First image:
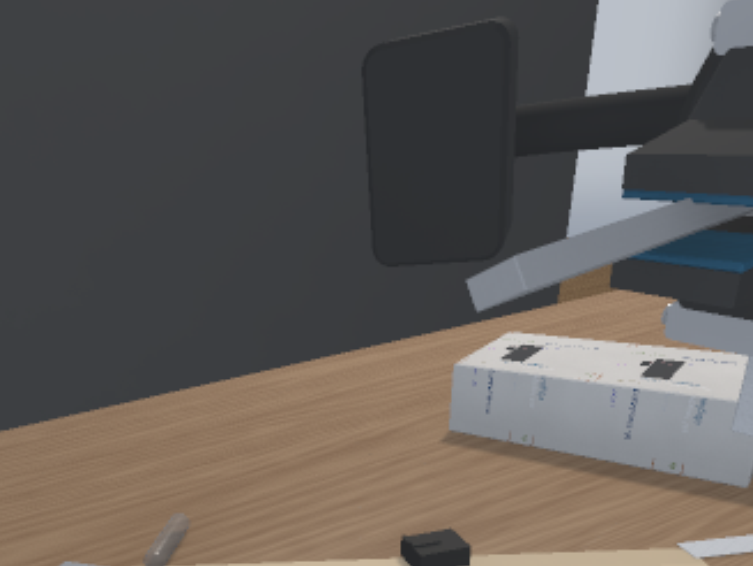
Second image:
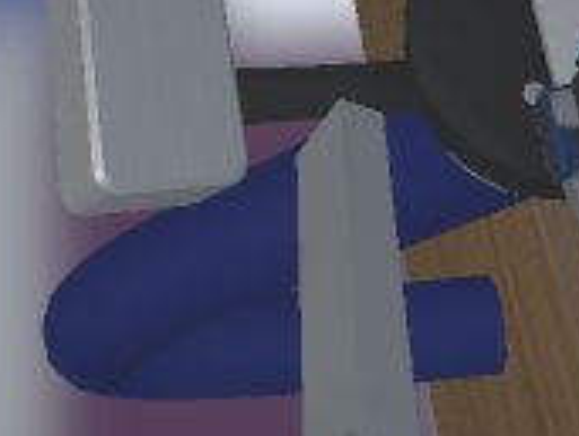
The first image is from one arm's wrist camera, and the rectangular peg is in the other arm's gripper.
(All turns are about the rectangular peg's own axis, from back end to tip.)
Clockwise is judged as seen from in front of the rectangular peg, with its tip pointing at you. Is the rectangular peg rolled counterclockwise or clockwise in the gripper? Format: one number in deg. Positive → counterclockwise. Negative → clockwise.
29
